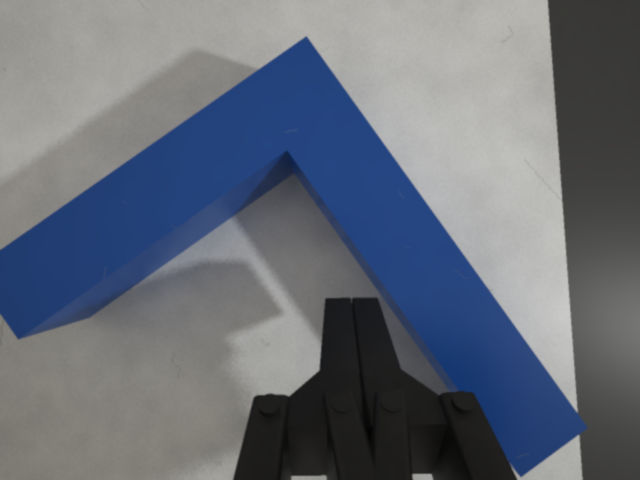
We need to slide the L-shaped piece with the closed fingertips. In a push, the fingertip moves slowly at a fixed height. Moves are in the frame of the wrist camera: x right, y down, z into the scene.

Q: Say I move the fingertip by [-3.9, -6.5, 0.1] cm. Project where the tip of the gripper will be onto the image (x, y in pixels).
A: [224, 111]

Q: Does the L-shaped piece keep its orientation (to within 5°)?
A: Yes.

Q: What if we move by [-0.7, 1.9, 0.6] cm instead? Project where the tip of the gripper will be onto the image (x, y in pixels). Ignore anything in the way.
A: [325, 376]

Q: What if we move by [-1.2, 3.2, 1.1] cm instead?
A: [311, 410]

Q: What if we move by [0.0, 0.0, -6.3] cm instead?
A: [386, 420]

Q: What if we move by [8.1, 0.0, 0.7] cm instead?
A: [599, 318]
